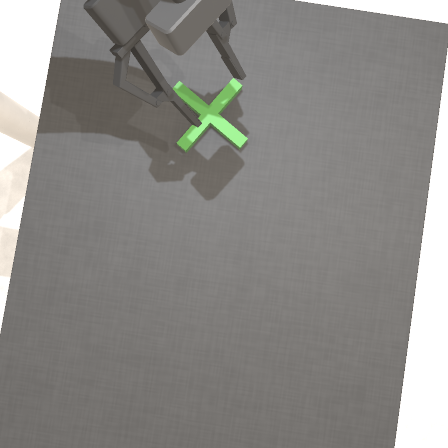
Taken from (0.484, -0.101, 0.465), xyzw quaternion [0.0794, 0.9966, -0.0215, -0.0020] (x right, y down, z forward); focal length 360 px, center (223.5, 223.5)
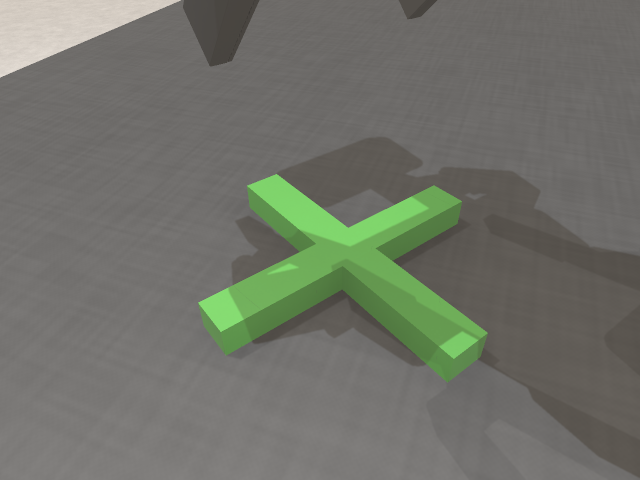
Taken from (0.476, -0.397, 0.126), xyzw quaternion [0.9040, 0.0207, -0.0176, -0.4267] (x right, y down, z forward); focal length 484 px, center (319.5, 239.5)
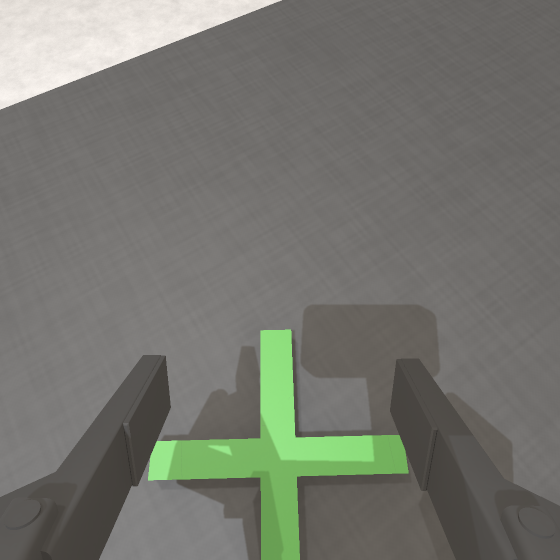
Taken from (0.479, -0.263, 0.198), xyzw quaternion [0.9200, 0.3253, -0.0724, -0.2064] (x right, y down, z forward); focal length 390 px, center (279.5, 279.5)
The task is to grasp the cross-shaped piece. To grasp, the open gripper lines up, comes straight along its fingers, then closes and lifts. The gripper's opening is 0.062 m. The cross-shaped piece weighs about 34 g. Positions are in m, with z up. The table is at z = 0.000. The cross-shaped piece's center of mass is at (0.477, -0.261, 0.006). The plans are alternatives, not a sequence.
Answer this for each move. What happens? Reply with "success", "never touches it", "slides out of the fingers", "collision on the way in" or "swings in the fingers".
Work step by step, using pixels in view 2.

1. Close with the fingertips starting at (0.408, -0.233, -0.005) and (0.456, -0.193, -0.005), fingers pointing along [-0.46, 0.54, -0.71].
Open fingertips: (190, 229) and (303, 181)
Their height above the table: -0.005 m
Way in: a finger hits the table at (202, 241).
Answer: collision on the way in

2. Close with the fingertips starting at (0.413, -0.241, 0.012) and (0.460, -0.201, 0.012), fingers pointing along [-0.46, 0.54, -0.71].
Open fingertips: (188, 209) and (310, 160)
Their height above the table: 0.012 m
Way in: clear.
The fingers overlap it by 0.008 m from their tips.
Width at the pads: 0.015 m
Once gripped, the pads press on it head-on.
Weight: about 34 g
Center of mass: (345, 257)
The pads can hold that.
Answer: success

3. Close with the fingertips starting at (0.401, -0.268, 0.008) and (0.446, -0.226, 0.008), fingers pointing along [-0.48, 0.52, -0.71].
Open fingertips: (137, 259) and (274, 196)
Their height above the table: 0.008 m
Way in: a finger hits the cross-shaped piece at (297, 204).
Answer: collision on the way in

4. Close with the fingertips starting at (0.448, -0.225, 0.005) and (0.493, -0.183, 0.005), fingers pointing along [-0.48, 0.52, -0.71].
Open fingertips: (279, 201) and (379, 154)
Their height above the table: 0.005 m
Way in: a finger hits the cross-shaped piece at (301, 210).
Answer: collision on the way in

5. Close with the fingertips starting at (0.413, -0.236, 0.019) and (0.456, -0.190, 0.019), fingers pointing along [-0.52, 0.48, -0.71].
Open fingertips: (189, 186) and (302, 135)
Their height above the table: 0.019 m
Way in: clear.
Between the pads: nothing. They close 0.002 m to the side of it.
Answer: never touches it

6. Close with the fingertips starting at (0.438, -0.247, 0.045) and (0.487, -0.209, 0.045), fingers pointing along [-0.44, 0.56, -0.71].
Open fingertips: (237, 144) and (373, 100)
Their height above the table: 0.045 m
Way in: clear.
Between the pads: nothing. They close 0.038 m short of it.
Answer: never touches it
